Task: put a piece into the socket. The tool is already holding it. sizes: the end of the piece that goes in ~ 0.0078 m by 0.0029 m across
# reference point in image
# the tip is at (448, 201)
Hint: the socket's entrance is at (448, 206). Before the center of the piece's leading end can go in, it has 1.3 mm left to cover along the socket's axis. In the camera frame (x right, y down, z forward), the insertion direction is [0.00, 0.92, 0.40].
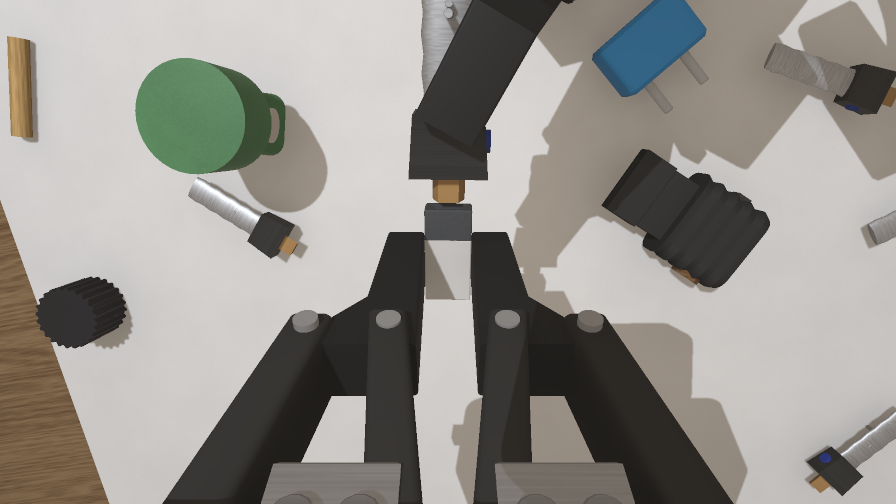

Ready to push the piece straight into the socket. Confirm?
Yes. It's lined up and straight, so slide it straight in.
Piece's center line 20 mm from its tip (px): (448, 116)
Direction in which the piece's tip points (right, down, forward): [0.00, 0.92, 0.40]
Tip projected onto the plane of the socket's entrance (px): (448, 206)
